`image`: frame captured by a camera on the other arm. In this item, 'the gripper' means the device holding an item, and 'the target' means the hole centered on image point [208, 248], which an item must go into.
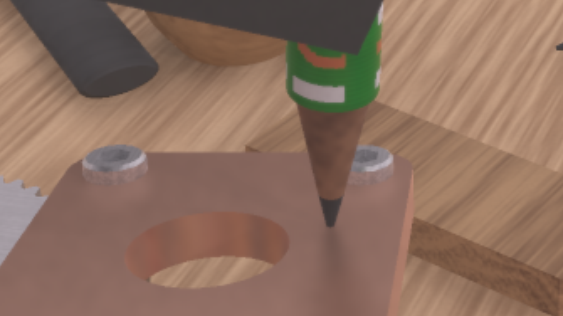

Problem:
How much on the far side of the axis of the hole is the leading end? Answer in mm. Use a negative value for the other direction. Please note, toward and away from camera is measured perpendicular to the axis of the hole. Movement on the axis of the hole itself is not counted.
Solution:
2.2
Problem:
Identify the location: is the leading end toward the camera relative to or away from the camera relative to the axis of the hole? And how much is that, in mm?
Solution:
2.2 mm away
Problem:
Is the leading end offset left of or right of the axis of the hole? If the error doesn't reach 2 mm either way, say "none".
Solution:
right
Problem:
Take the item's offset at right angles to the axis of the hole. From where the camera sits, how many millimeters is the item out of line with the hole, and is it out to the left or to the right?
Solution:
12.3 mm, to the right
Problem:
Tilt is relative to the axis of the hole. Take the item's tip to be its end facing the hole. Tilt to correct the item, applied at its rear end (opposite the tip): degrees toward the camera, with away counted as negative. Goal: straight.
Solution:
-11.5°
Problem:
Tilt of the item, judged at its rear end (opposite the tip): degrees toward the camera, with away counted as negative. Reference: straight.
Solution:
11.5°
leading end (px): (330, 224)
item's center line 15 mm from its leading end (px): (332, 105)
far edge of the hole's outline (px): (208, 212)
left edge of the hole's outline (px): (124, 255)
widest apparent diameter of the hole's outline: 165 px
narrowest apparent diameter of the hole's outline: 74 px
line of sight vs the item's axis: 51.4 deg
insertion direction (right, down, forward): [-0.03, 0.93, 0.37]
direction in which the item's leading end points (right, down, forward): [-0.13, 0.84, 0.53]
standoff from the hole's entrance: 0.2 mm
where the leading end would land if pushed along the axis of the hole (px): (330, 226)
